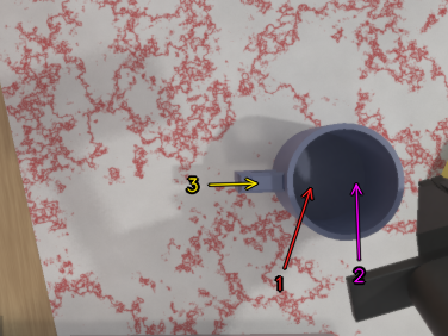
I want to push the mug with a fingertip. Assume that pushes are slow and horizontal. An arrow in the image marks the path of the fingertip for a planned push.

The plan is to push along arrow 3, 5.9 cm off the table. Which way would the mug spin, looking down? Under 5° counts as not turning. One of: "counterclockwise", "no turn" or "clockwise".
no turn
